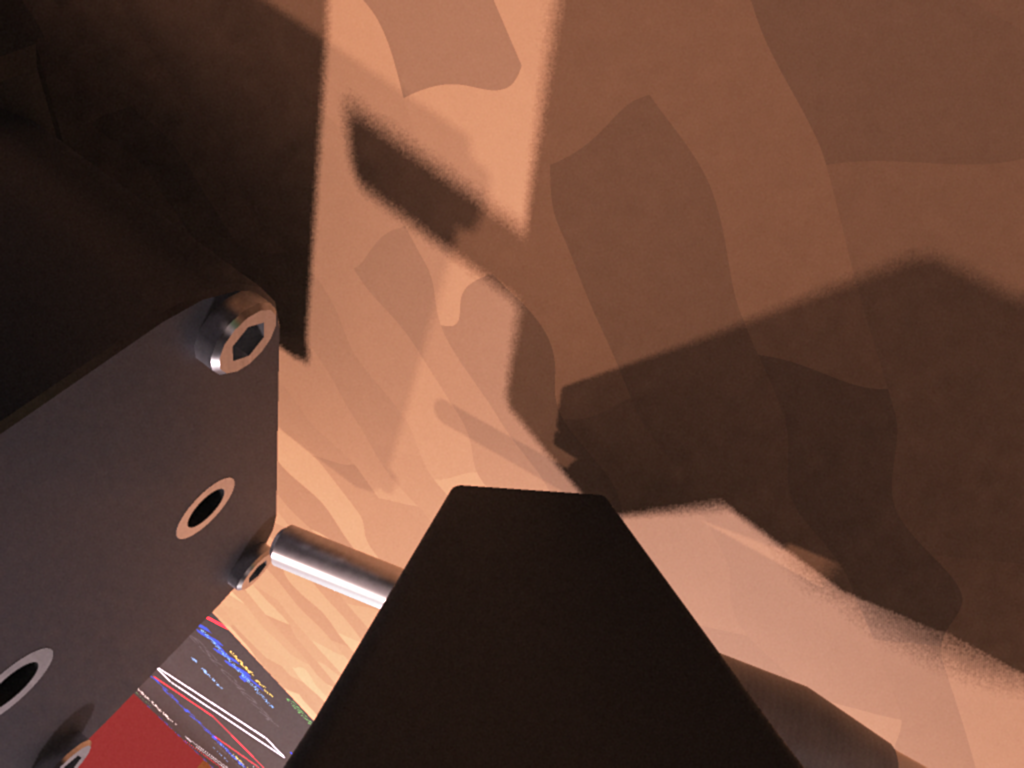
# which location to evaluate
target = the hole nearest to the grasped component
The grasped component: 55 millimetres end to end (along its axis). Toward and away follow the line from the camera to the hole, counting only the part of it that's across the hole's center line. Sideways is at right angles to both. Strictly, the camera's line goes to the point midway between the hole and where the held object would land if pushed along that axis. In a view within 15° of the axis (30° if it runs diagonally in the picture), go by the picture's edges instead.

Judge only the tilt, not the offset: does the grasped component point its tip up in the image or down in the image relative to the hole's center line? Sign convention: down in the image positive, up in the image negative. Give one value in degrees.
14
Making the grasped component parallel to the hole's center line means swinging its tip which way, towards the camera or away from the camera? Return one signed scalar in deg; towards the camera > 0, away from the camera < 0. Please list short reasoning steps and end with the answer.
If it were straight, the grasped component would be seen about 76° from end-on
It's seen about 67° from end-on
Its tail end leans 76 - 67 = 9° towards the camera, so its tip points away from the camera
Answer: 9
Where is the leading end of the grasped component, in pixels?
[278, 542]
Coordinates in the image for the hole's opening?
[206, 507]
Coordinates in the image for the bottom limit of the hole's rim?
[188, 526]
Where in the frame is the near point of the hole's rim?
[199, 502]
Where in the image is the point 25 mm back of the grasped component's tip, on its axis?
[528, 643]
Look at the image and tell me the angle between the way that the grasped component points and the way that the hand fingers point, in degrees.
70
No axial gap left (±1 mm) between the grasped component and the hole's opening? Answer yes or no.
No
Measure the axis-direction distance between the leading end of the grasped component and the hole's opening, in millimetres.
7.5
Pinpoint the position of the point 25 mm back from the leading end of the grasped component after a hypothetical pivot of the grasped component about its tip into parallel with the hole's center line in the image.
[493, 712]
